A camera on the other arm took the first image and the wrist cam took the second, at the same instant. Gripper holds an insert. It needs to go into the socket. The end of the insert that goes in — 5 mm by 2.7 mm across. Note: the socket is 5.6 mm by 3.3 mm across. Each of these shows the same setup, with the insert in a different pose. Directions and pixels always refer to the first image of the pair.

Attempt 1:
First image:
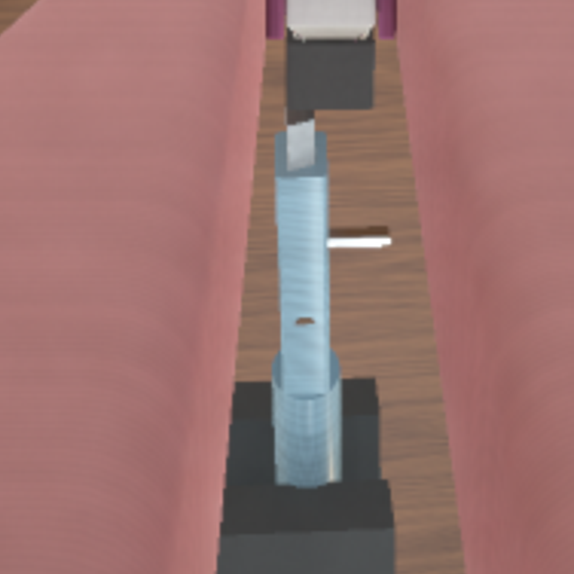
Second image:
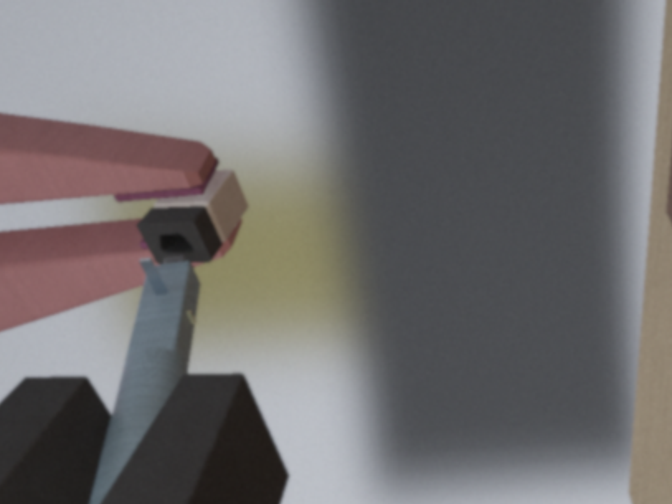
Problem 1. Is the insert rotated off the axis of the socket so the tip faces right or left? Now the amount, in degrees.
Left, 1°

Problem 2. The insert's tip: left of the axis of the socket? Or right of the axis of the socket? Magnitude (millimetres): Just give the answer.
Left, 2.8 mm

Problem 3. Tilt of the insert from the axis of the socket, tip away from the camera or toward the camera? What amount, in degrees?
Toward, 16°

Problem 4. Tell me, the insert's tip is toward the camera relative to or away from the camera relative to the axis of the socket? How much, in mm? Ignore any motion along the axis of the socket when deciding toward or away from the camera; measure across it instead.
Toward, 0.1 mm

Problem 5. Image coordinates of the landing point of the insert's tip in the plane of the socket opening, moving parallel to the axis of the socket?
(300, 90)

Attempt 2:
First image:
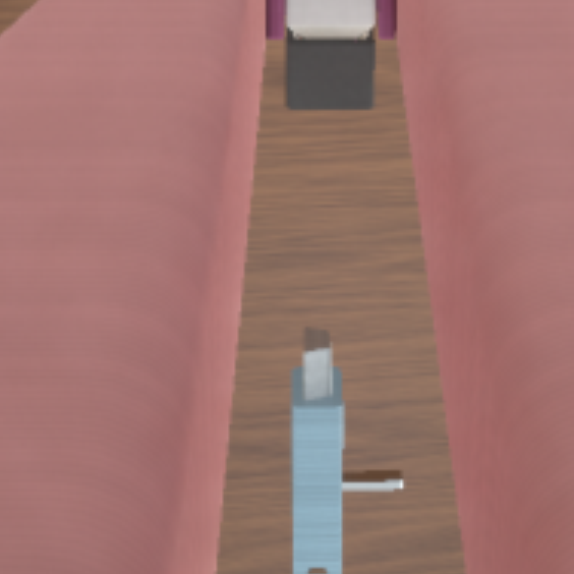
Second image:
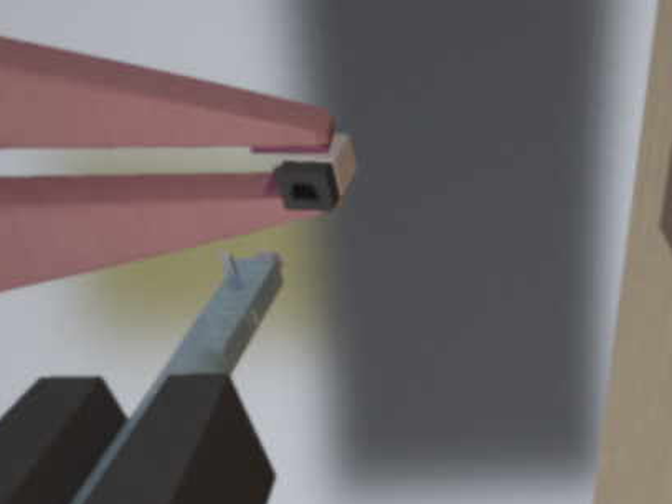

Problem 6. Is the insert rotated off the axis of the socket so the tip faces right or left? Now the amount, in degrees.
0°

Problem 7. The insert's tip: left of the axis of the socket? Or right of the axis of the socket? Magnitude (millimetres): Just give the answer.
Left, 1.3 mm

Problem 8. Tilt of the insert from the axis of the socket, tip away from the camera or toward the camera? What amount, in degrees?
0°

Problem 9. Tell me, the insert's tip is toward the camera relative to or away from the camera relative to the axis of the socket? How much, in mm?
0.0 mm

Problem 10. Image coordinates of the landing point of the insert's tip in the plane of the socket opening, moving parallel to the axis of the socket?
(316, 89)
